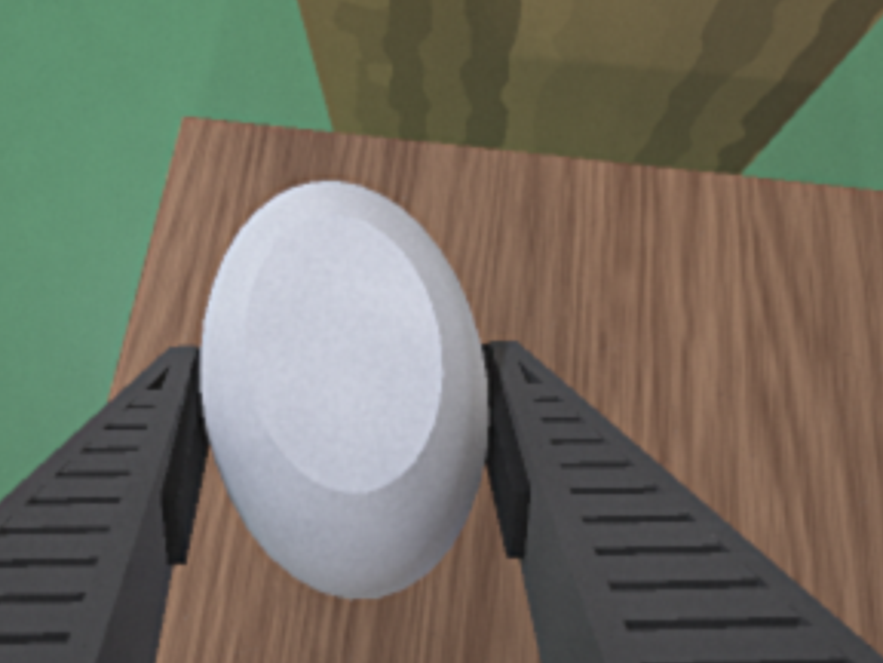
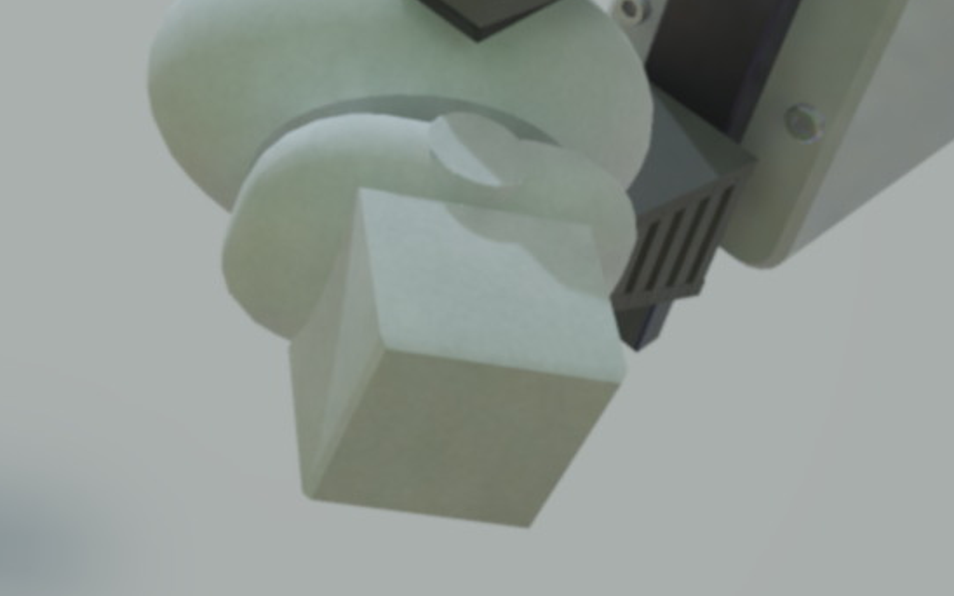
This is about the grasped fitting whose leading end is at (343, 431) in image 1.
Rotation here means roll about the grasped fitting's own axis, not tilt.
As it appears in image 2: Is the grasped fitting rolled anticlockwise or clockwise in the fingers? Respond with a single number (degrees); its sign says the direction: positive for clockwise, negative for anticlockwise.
+8
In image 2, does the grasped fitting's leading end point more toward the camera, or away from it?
Toward
